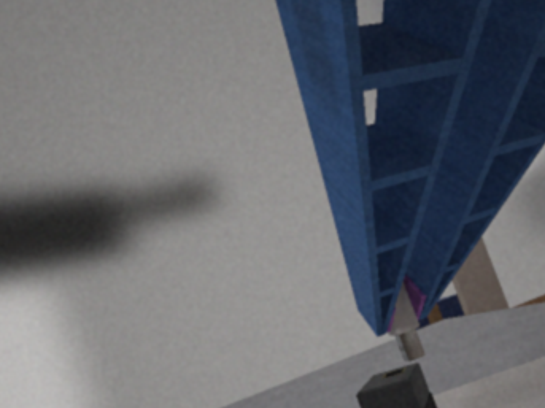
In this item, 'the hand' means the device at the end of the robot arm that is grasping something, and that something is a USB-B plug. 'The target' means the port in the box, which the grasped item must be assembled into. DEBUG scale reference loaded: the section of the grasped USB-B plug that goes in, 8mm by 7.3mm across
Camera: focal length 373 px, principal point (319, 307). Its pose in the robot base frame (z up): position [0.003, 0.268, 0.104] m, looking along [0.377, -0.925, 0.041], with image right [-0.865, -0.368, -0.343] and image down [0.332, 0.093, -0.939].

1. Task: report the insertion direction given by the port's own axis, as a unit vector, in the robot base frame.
[0.00, 0.00, -1.00]
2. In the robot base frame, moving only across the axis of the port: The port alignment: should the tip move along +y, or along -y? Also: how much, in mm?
+y, 4.7 mm
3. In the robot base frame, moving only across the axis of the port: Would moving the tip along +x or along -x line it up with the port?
+x
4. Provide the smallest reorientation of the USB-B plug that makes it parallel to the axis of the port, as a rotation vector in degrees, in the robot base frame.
[0, 0, 0]
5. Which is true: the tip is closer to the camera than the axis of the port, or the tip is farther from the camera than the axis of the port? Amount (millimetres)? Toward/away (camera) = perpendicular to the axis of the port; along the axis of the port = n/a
Unclear from this view: somewhere between 10.0 mm closer and 5.0 mm farther. I'd look again from closer, or from another side.
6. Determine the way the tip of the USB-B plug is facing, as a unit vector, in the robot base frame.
[0.00, 0.00, -1.00]
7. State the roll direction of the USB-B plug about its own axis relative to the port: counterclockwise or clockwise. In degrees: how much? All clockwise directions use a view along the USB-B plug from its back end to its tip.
Hard to tell from this view: somewhere between 16.0° counterclockwise and 54.0° counterclockwise. A closer look or another angle would help.
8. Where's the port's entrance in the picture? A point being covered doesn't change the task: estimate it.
(393, 373)
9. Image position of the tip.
(414, 358)
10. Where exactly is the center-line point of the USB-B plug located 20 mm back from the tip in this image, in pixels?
(397, 313)
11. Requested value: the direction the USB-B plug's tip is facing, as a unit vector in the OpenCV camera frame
[0.34, 0.94, -0.04]
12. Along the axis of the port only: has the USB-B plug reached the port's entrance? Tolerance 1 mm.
No
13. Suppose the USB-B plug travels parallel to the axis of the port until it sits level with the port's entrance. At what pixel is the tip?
(416, 364)
